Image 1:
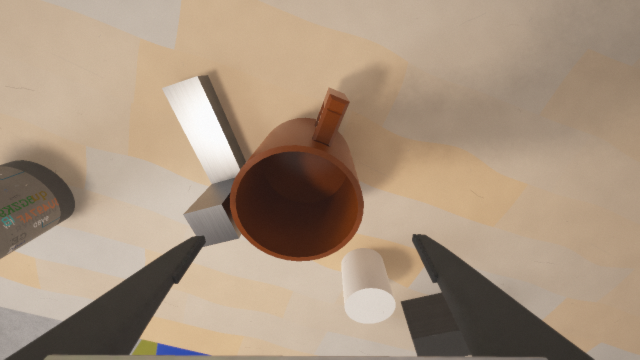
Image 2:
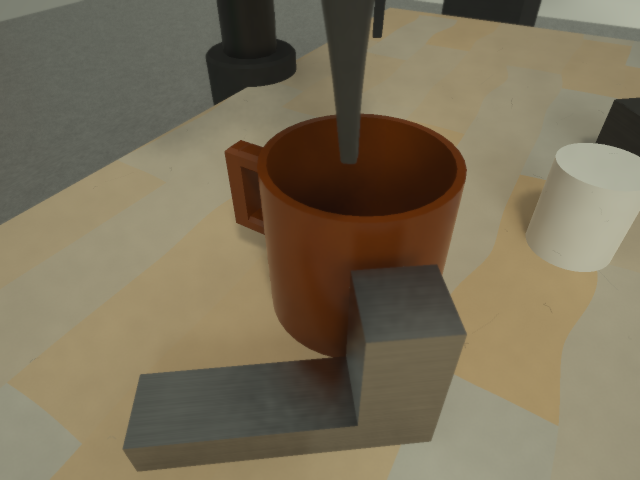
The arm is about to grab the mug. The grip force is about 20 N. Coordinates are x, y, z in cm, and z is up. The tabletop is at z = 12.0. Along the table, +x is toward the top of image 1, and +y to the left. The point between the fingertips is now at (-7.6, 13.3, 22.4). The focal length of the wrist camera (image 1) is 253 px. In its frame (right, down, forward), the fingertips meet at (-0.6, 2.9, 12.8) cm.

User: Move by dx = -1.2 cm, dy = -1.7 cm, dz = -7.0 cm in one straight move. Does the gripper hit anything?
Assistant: Yes

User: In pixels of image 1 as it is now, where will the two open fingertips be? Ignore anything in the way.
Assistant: (268, 194) and (403, 193)

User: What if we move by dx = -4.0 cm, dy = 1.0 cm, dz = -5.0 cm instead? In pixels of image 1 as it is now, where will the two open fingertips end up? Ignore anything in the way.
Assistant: (230, 239) and (369, 238)

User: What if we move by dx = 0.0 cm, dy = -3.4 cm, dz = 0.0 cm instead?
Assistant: (270, 239) and (479, 237)

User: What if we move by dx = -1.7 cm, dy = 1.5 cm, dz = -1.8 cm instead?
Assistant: (199, 242) and (372, 241)

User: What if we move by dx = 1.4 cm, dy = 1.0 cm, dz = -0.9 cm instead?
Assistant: (189, 205) and (391, 203)
